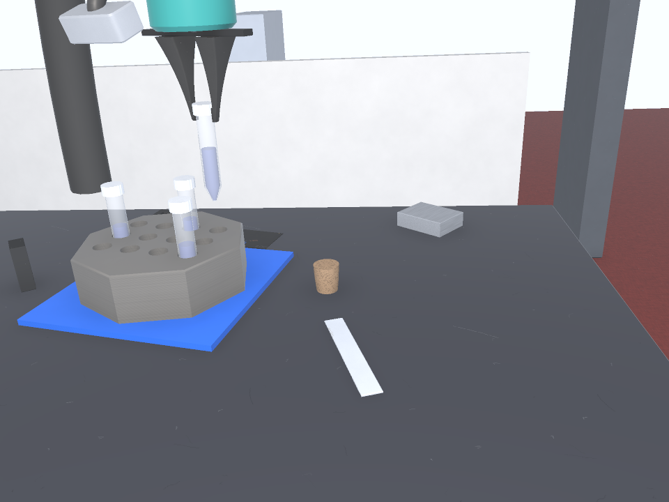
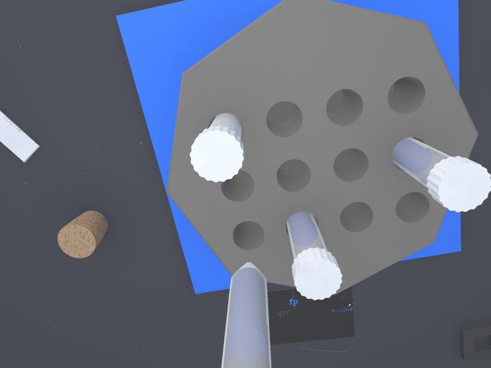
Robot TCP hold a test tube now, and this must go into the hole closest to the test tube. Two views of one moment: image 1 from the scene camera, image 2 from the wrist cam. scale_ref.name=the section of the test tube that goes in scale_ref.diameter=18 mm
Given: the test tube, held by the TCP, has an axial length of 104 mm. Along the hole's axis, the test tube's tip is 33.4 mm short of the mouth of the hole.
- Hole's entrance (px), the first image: (218, 229)
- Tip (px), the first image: (214, 200)
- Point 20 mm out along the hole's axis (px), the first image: (216, 212)
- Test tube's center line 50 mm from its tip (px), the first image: (209, 155)
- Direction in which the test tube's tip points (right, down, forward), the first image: [0.03, 0.92, 0.40]
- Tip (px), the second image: (249, 265)
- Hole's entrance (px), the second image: (248, 235)
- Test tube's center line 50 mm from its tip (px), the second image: (247, 331)
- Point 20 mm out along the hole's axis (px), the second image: (248, 251)
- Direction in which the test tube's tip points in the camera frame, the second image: [0.02, -0.33, 0.95]
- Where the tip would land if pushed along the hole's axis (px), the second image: (249, 237)
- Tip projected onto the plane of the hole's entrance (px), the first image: (218, 229)

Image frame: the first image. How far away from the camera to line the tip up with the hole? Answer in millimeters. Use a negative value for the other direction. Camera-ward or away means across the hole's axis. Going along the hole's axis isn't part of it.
-1.0
